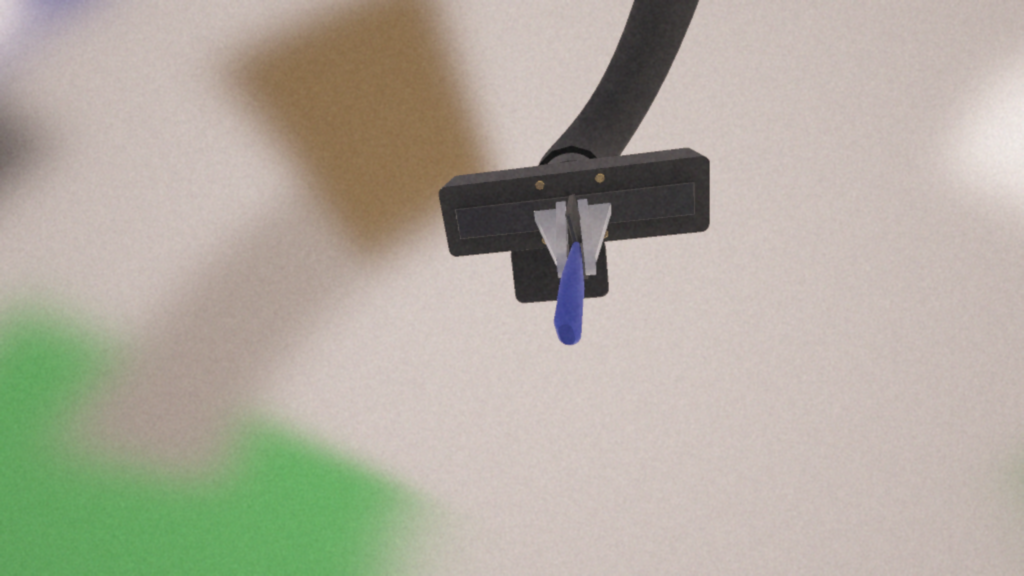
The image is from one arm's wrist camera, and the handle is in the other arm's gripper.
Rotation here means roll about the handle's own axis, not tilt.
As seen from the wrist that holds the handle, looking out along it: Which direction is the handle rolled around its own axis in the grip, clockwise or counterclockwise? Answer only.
Clockwise
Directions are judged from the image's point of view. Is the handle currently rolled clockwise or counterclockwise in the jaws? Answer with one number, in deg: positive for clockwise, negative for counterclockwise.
-10
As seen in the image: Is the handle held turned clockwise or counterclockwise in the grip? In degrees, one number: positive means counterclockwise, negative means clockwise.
10
